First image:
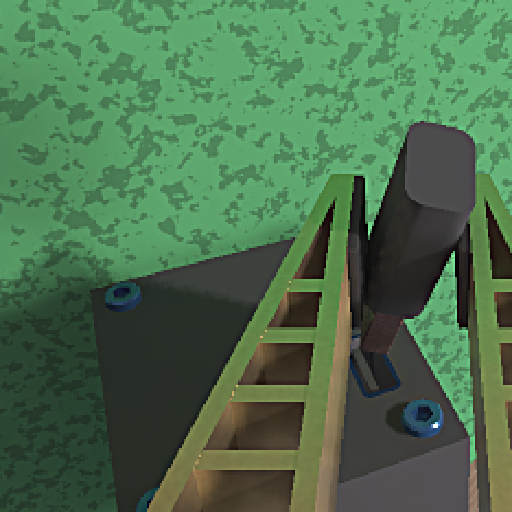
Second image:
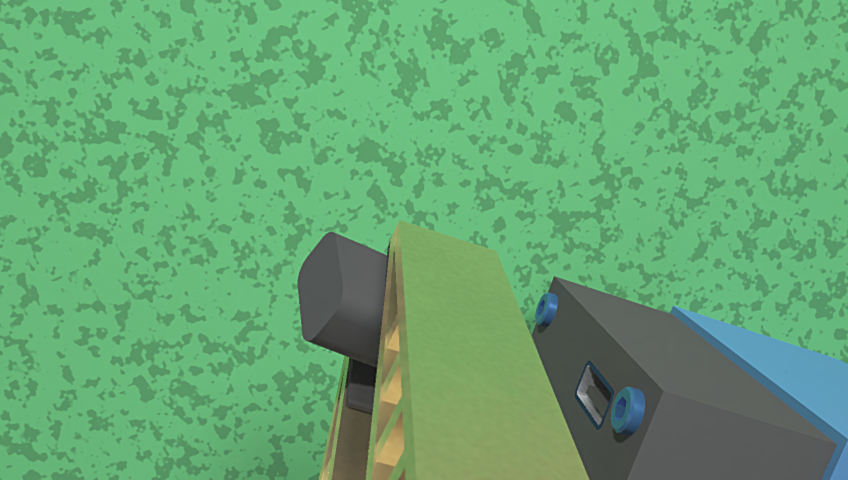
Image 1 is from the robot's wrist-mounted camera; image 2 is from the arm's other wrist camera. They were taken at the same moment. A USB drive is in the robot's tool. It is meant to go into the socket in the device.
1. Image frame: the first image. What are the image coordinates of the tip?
(376, 318)
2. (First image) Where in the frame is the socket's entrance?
(369, 363)
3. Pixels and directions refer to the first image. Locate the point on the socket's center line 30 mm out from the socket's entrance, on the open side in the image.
(359, 214)
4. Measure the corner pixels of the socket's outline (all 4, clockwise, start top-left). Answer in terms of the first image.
(343, 342), (371, 333), (397, 385), (367, 395)
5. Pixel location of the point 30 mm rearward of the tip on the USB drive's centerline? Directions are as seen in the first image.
(427, 197)
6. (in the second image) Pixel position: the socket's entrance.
(593, 393)
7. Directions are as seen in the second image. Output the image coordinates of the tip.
(532, 370)
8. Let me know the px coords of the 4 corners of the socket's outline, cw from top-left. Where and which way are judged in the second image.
(587, 363), (612, 394), (599, 426), (576, 393)
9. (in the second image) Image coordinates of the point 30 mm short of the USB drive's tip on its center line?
(362, 302)
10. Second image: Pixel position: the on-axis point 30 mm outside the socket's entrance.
(403, 336)
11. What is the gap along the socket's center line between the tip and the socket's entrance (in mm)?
11 mm
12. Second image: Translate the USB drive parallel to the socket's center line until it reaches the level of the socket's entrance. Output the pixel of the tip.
(598, 391)
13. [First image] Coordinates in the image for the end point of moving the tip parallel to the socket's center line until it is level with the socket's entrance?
(378, 367)
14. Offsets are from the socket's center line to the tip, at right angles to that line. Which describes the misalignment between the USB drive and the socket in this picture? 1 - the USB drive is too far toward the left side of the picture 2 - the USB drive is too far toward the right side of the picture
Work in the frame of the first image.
2
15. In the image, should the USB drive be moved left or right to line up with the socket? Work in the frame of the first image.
Left
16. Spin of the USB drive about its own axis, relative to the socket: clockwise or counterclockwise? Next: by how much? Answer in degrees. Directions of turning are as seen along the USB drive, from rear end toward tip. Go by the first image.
clockwise, 23°
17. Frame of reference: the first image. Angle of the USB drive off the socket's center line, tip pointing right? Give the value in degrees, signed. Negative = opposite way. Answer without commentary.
-15
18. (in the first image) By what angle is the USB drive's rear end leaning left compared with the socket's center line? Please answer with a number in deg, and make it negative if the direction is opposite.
-15
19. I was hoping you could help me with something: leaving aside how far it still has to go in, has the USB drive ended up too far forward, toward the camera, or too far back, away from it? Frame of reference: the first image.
forward
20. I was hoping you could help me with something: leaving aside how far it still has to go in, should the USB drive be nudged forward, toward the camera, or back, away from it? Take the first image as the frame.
back
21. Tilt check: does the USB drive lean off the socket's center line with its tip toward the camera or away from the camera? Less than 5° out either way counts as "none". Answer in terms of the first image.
away
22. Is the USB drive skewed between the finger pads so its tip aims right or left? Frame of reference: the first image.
left
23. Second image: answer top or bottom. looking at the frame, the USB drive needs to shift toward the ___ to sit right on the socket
bottom
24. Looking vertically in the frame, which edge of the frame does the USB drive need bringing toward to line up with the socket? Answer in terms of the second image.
The bottom edge
